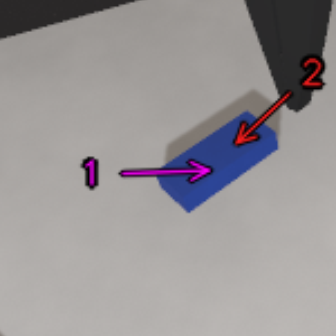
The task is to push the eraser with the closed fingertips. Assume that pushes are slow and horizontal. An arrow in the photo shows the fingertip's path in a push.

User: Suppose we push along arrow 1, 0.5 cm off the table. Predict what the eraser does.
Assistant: It slides, and turns counterclockwise by about 35° (seen from above).
